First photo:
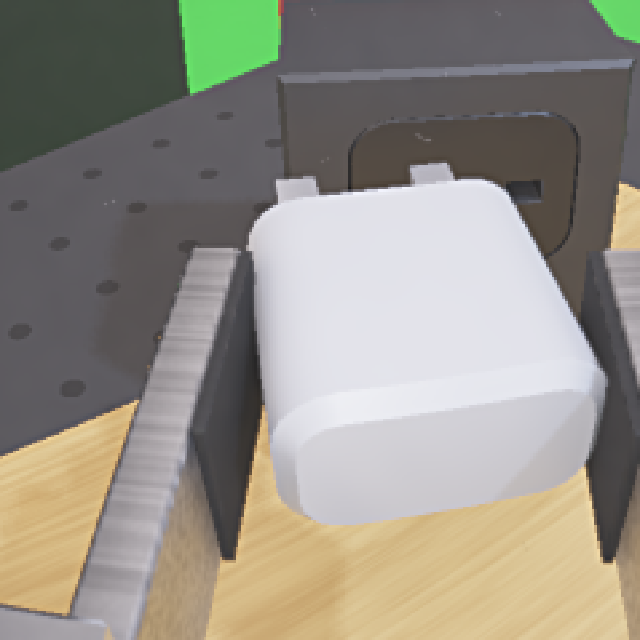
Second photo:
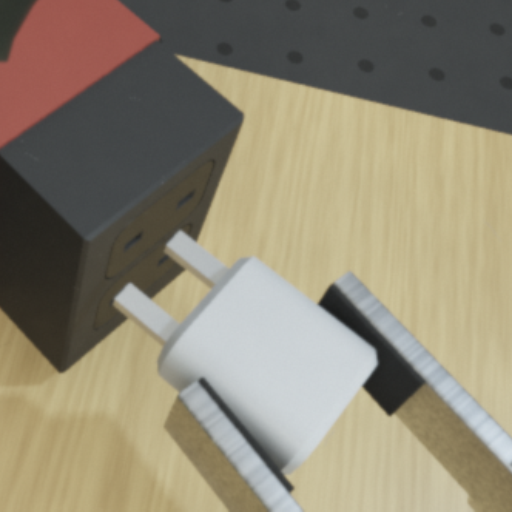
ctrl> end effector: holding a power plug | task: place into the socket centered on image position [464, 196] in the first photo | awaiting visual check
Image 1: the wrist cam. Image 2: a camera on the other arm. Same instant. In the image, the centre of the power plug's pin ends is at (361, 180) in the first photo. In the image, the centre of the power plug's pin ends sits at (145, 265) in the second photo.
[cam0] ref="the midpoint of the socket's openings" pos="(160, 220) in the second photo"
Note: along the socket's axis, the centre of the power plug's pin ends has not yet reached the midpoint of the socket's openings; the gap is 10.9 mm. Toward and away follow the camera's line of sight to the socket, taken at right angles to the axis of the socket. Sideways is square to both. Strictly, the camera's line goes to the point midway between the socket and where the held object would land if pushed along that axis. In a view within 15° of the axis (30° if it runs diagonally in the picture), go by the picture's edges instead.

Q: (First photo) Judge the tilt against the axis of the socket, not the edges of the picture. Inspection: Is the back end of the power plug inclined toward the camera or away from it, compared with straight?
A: The back end is inclined 2° away from the camera.
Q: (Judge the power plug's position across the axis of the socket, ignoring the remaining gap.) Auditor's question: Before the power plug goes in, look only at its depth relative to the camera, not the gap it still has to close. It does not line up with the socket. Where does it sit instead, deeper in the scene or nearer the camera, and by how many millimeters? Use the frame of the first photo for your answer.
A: Nearer the camera, 14.4 mm
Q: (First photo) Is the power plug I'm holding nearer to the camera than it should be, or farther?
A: It's nearer than it should be.
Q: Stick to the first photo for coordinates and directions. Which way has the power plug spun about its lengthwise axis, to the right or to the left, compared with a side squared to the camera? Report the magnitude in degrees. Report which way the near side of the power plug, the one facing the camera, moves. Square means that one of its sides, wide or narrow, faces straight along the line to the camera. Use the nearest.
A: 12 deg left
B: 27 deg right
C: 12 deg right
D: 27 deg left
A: C
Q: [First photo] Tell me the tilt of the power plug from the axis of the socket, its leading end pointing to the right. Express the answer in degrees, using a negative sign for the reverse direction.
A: -6
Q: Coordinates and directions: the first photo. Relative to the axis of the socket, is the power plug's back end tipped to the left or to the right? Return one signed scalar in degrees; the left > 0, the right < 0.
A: -6
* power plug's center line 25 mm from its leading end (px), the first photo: (390, 273)
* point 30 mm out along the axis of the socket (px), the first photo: (492, 299)
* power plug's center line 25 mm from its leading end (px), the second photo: (219, 325)
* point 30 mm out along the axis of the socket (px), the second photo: (235, 291)
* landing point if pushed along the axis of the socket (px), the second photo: (118, 238)
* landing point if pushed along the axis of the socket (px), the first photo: (358, 147)
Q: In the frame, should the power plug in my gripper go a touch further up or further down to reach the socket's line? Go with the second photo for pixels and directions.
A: up
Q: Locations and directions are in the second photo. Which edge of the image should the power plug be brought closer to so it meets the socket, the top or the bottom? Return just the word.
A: top
